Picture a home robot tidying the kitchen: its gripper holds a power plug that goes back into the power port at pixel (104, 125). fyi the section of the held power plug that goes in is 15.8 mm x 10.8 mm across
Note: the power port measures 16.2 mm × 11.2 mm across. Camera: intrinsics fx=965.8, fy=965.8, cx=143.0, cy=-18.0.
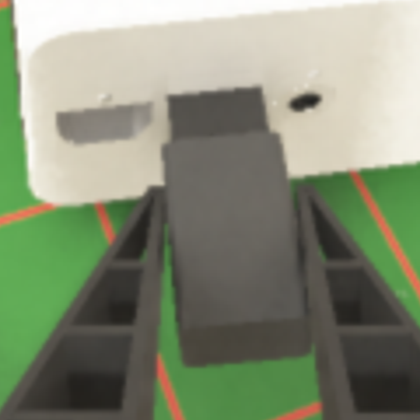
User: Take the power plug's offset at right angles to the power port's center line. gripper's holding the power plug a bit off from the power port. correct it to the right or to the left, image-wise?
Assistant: to the left
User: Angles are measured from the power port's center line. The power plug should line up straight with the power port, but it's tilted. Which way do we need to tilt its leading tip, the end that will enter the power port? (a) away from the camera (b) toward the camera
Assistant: b
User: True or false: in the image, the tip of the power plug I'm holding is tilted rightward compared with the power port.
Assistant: True
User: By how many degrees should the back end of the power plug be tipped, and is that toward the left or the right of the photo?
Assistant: 5.6°, toward the right.
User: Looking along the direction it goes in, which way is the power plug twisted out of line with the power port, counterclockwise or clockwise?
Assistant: It's twisted 7.8° counterclockwise out of line.
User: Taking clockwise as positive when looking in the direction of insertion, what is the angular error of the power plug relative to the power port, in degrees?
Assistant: -7.8°
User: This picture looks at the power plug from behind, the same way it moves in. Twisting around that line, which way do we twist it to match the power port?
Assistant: Clockwise.
